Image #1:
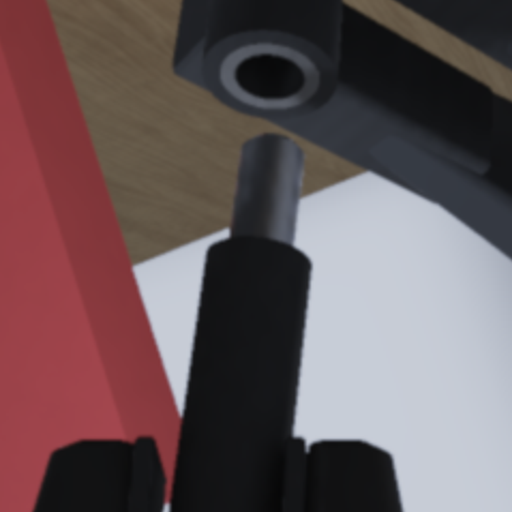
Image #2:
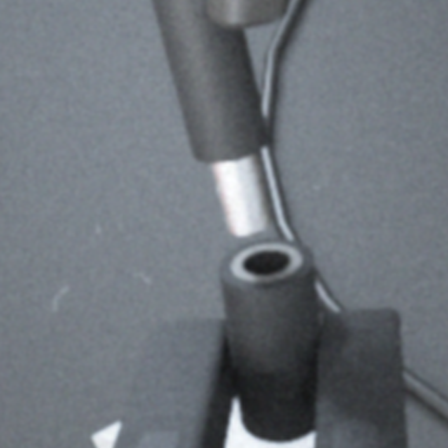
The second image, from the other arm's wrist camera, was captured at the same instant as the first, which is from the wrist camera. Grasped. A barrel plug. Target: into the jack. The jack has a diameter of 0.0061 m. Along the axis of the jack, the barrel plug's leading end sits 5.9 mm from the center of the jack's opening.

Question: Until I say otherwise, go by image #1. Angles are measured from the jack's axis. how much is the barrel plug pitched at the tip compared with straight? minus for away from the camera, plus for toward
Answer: +5°

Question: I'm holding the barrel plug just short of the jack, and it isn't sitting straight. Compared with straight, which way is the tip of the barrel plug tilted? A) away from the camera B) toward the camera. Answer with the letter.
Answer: B

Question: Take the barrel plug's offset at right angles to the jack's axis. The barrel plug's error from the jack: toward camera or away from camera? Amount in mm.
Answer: Away from camera, 1.7 mm.

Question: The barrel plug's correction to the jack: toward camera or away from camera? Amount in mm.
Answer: Toward camera, 1.7 mm.

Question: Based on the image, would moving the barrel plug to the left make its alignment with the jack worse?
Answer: No

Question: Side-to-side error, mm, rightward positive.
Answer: 0.8 mm

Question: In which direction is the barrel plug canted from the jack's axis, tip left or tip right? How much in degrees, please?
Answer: 2° right

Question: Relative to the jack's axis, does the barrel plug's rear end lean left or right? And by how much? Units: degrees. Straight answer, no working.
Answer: 2° left

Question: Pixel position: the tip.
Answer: [274, 145]

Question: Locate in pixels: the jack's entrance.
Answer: [269, 77]

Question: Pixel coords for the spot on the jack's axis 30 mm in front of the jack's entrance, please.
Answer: [242, 391]

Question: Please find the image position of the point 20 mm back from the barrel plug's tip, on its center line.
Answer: [246, 362]

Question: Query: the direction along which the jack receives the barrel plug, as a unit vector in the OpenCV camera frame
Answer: [0.04, -0.90, 0.44]

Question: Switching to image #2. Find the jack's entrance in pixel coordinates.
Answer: [266, 262]

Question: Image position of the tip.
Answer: [251, 227]

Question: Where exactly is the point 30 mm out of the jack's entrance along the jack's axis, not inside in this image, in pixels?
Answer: [238, 29]

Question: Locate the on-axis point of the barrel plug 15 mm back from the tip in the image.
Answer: [223, 113]

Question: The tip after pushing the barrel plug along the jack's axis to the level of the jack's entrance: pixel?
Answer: [257, 270]

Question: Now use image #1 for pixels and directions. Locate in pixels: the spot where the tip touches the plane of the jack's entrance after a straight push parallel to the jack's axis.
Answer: [278, 90]

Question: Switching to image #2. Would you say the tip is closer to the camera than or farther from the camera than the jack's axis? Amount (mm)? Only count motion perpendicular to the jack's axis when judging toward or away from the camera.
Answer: 1.4 mm closer

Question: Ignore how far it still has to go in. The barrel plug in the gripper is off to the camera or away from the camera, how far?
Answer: To the camera, 1.4 mm.
